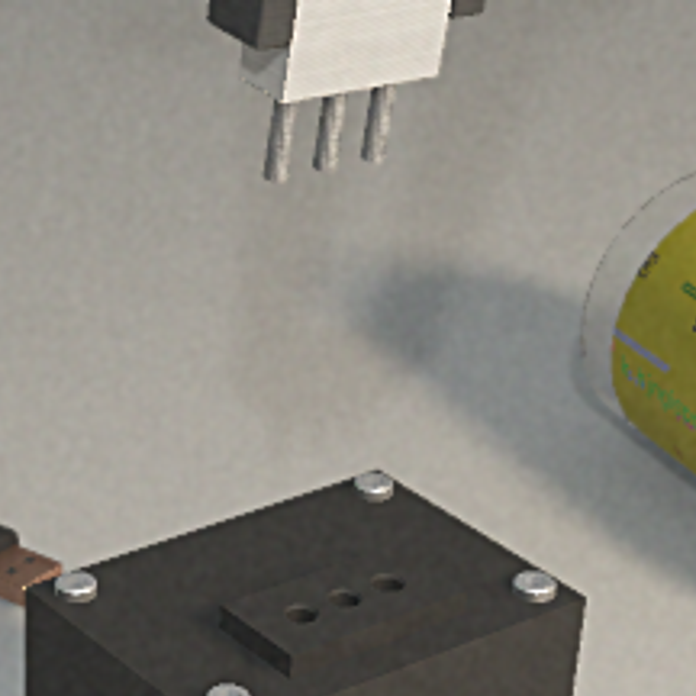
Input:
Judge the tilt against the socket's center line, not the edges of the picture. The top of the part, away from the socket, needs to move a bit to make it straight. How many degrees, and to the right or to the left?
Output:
5.0° to the left
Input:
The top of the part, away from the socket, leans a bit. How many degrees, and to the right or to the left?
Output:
5.0° to the right
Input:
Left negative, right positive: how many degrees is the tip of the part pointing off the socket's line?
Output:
-5.0°
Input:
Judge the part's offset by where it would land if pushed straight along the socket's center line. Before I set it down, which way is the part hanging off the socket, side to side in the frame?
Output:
Left
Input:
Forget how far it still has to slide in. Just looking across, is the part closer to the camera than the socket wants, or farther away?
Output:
closer
